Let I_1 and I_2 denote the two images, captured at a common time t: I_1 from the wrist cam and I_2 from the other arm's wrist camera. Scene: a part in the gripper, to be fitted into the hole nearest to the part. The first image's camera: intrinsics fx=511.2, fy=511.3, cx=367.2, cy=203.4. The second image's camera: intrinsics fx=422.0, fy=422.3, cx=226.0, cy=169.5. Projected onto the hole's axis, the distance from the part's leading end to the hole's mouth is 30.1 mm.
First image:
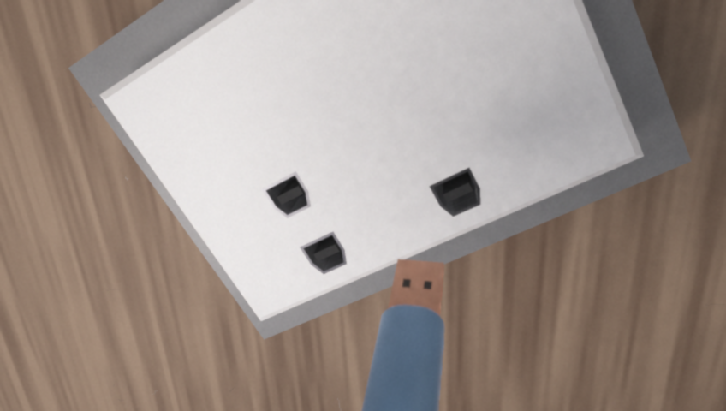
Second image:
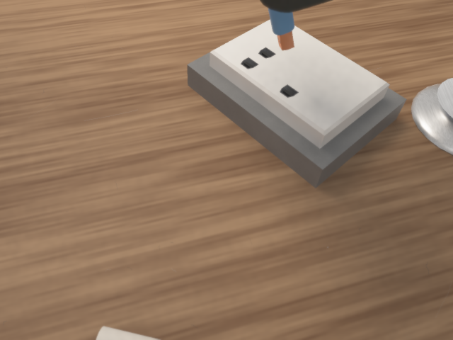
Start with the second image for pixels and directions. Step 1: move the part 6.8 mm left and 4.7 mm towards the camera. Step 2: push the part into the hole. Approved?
No. That move goes the wrong way. Swing the part's tail end 16° right and 4° away from the camera, pivoting on its tip. Roll it 28° counterclockwise, as seen from its tail end. Shift the part 6.8 mm right and 4.7 mm towards the camera. Then push it straight in.
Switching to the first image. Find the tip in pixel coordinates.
(421, 274)
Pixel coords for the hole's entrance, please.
(458, 193)
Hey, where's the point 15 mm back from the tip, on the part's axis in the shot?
(410, 344)
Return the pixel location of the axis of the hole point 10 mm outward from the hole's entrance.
(459, 211)
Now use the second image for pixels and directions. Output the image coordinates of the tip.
(286, 46)
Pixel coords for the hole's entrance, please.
(288, 91)
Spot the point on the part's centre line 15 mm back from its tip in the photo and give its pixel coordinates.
(282, 24)
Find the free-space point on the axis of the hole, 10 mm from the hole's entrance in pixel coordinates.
(291, 79)
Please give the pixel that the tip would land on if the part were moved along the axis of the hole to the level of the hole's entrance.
(278, 84)
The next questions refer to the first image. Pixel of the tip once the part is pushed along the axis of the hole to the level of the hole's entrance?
(425, 208)
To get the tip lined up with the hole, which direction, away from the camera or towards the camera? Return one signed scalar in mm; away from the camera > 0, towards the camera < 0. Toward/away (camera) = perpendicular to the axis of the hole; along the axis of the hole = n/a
-3.6
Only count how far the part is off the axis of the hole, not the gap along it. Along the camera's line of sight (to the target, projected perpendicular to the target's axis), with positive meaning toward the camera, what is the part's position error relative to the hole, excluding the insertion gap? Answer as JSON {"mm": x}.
{"mm": -3.6}
